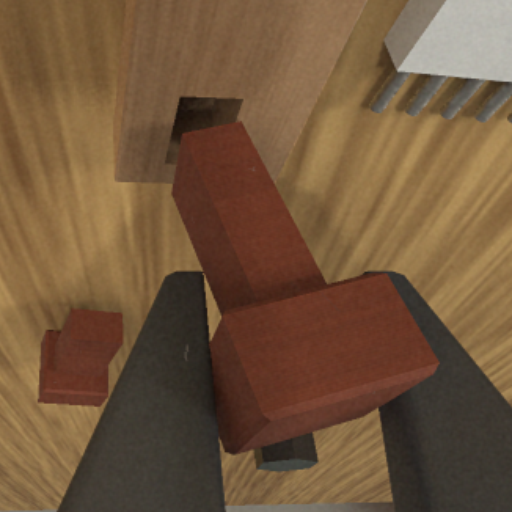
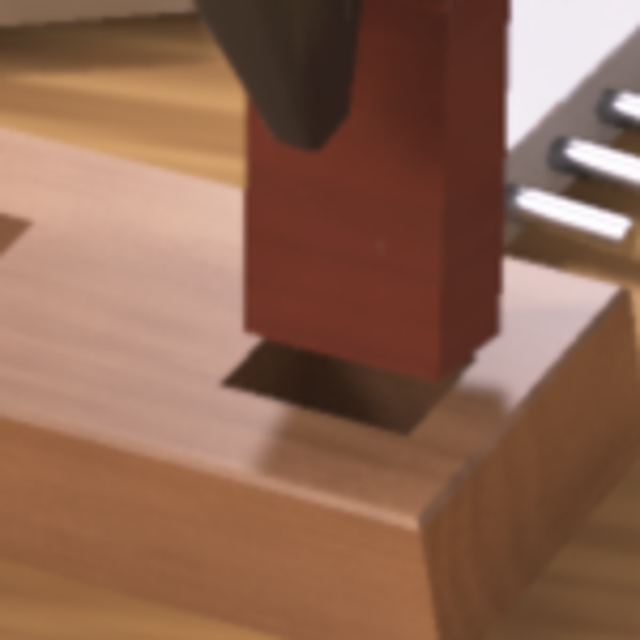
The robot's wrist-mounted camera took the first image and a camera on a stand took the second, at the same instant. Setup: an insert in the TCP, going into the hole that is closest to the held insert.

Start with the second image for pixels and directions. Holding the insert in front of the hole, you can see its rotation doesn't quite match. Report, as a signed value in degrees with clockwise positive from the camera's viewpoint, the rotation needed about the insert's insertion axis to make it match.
+3.5 degrees
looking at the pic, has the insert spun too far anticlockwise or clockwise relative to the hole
anticlockwise
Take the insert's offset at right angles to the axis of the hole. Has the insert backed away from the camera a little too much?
No
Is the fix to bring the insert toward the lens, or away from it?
Away from the lens, 1 mm.
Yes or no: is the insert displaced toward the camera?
Yes
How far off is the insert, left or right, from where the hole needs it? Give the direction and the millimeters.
2 mm right
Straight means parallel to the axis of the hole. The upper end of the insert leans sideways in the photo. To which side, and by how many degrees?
Right, 9.7°
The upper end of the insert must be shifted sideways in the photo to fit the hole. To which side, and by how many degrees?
Left, 9.7°
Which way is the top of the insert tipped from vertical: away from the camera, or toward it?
away
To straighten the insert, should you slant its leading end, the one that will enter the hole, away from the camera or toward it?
away
